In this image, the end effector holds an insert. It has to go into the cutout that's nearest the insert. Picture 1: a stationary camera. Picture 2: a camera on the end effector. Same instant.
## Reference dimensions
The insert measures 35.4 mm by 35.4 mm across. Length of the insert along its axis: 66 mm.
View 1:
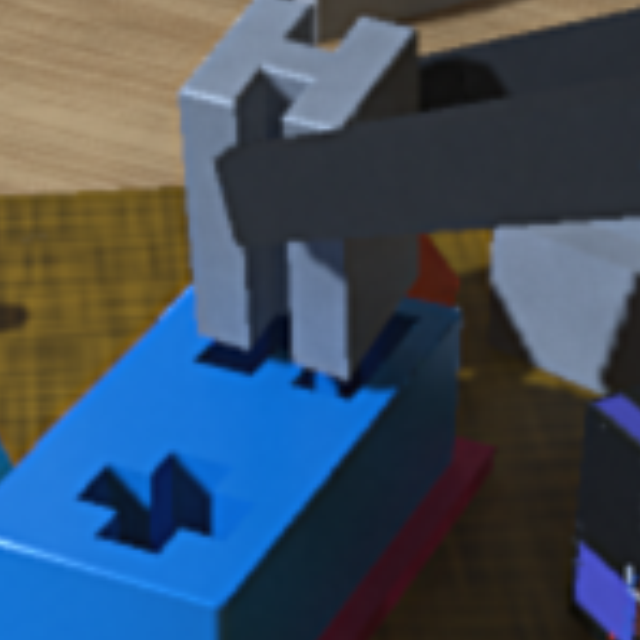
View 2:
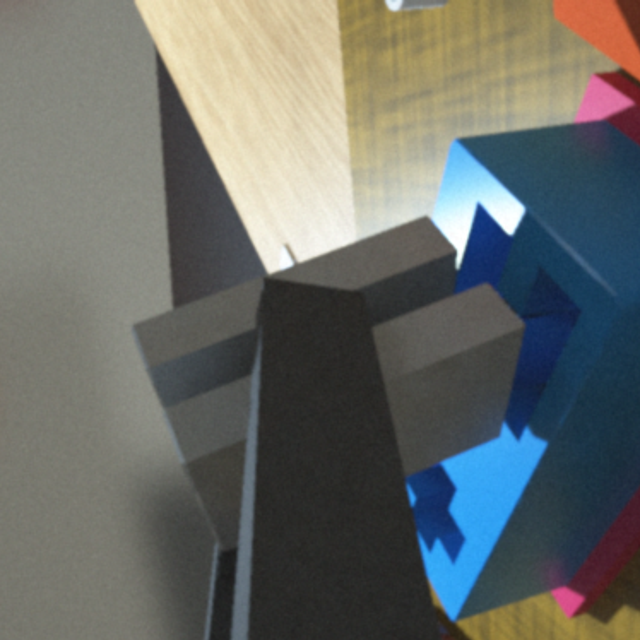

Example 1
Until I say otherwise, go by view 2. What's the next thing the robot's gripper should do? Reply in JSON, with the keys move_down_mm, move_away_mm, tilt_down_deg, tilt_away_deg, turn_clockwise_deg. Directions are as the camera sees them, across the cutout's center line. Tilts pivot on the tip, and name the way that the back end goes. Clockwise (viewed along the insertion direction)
{"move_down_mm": 0.4, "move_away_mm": 0.2, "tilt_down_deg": -10, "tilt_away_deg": -7, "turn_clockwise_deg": -2}
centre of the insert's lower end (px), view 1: (308, 307)
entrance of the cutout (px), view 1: (308, 339)
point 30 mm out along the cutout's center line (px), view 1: (309, 216)
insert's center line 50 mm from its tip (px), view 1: (301, 121)
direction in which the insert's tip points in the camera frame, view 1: [0.13, 0.68, 0.72]
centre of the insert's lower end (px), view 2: (467, 327)
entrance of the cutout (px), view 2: (498, 323)
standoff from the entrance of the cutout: 7.7 mm
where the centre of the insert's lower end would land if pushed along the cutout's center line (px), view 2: (498, 321)
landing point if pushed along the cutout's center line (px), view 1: (308, 337)
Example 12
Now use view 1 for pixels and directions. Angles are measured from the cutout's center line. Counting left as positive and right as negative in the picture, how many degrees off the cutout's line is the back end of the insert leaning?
2.3°
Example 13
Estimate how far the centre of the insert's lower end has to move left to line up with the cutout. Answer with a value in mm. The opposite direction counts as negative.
0.0
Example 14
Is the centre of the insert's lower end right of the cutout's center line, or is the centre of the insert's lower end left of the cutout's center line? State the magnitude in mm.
0.0 mm
